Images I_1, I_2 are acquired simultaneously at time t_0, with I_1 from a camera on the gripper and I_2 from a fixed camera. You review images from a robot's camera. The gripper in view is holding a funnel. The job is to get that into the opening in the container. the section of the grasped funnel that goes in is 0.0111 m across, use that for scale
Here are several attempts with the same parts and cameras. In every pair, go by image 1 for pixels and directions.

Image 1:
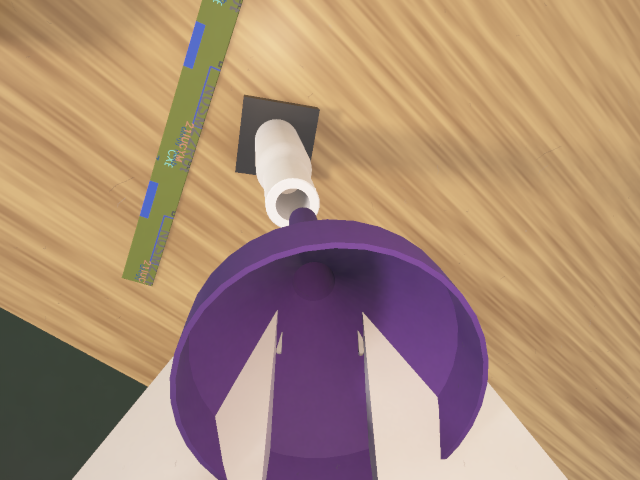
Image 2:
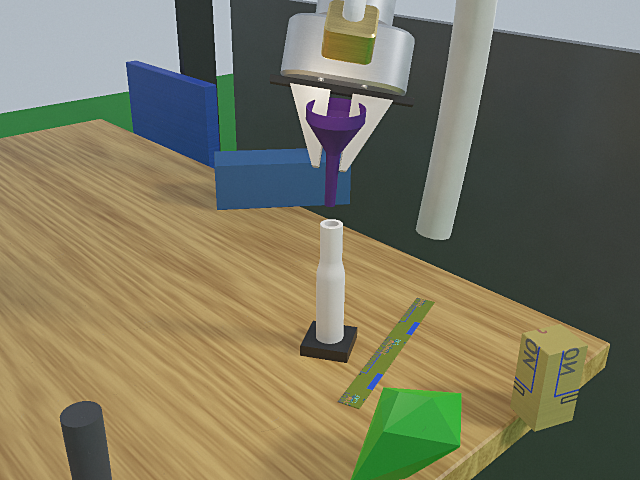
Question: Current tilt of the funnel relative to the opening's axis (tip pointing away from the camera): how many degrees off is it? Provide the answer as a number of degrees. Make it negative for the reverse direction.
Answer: 4

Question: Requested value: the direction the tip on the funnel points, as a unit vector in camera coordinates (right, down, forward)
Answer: [-0.09, -0.34, 0.94]

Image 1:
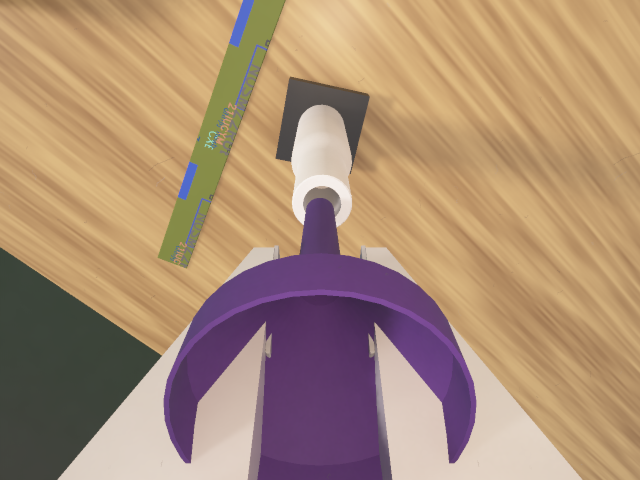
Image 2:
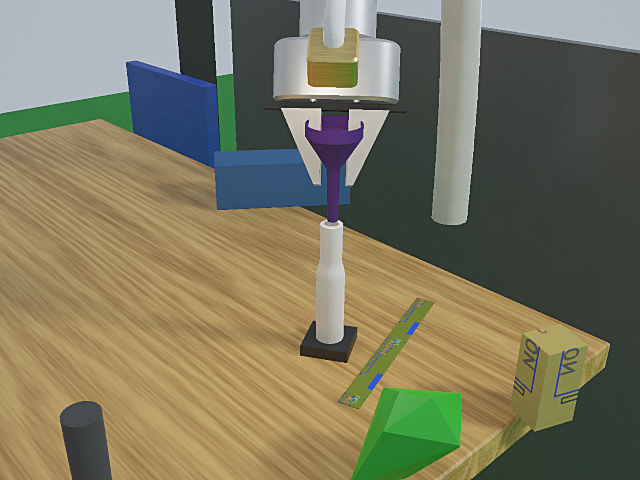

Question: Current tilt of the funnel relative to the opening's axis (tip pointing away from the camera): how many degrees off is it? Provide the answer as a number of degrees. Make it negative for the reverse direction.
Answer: 0

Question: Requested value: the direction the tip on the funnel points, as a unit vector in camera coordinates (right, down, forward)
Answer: [0.00, -0.43, 0.90]

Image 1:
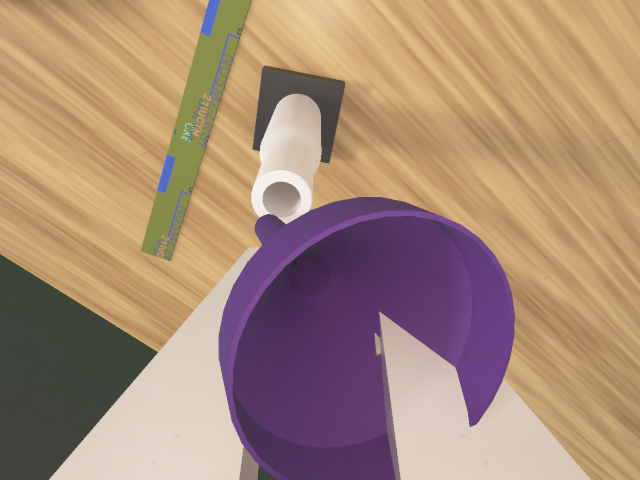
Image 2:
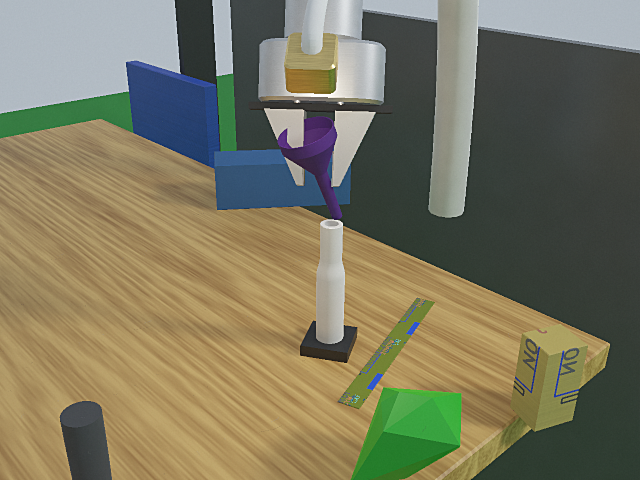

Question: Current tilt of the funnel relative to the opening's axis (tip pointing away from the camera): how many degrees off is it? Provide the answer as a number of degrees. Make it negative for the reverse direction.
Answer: 15

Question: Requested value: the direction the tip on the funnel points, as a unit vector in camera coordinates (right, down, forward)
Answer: [-0.31, -0.26, 0.91]

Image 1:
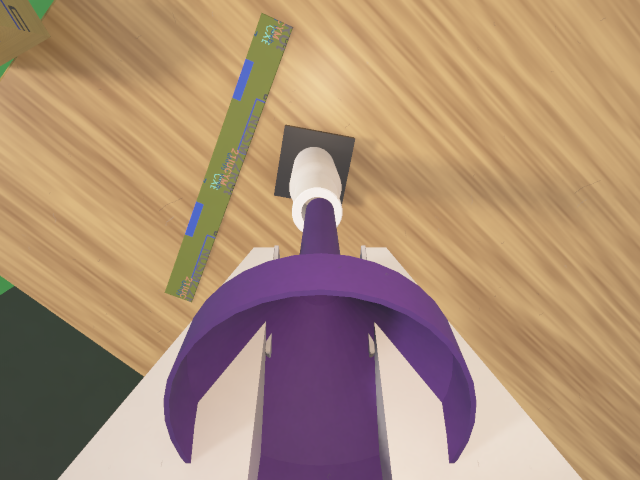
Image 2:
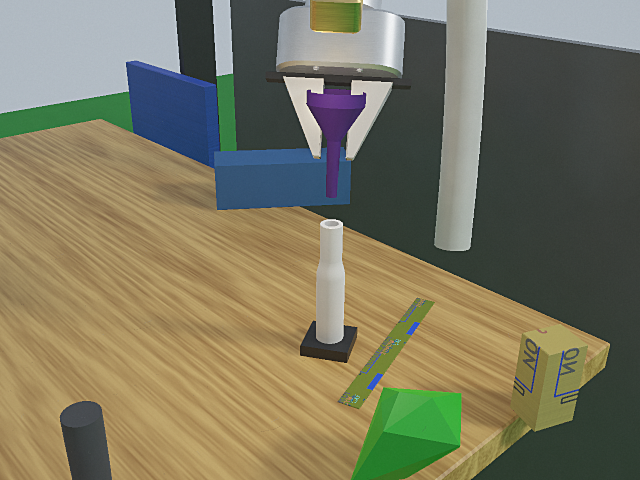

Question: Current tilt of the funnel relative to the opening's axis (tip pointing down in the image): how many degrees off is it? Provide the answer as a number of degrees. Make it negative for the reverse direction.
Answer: -8

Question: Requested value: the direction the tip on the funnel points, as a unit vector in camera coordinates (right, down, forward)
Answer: [0.00, -0.43, 0.90]

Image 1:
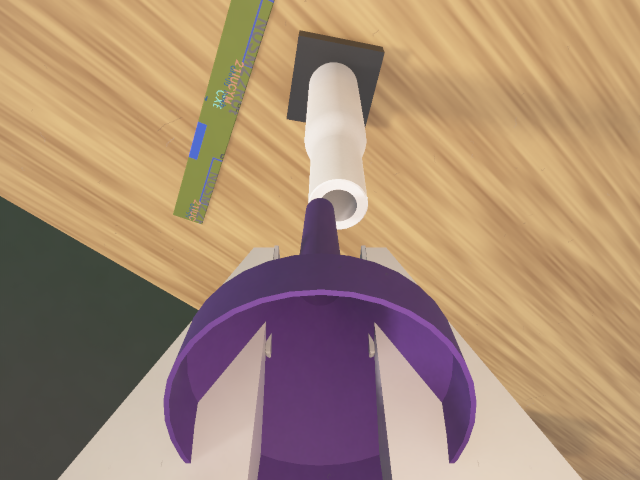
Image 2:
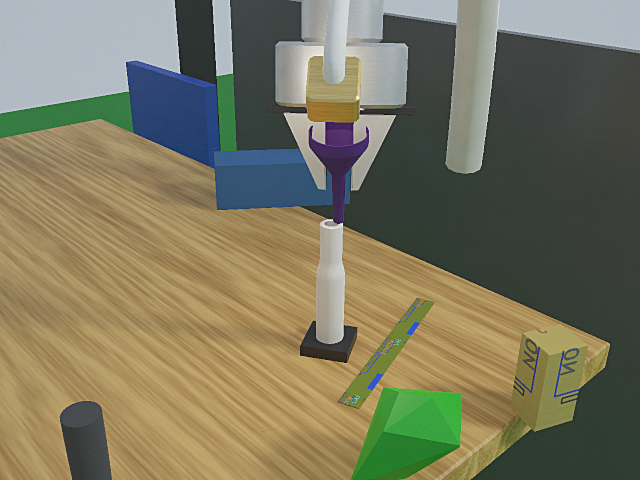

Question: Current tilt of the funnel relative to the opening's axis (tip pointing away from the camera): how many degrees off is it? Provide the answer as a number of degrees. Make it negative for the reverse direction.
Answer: 11

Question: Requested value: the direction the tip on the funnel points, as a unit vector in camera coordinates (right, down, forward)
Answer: [0.00, -0.43, 0.90]

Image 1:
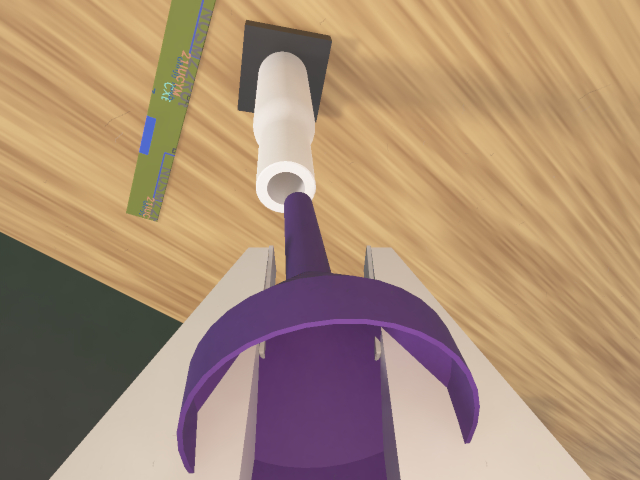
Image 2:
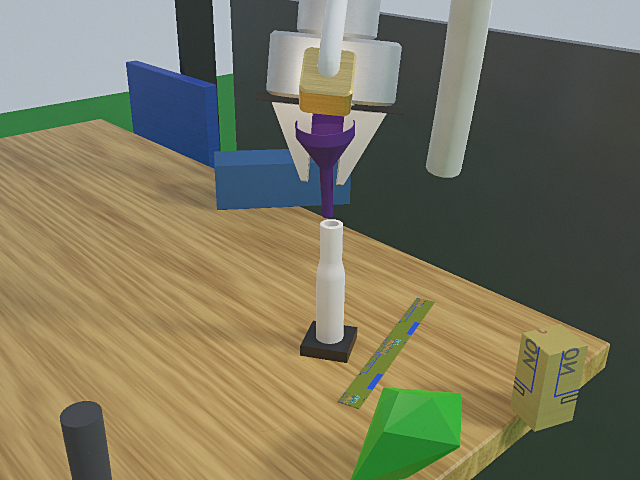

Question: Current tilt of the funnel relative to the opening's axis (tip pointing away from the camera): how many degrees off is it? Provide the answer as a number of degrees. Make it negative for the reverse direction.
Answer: 7

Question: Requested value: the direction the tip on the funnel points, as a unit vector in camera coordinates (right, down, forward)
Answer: [-0.10, -0.49, 0.86]
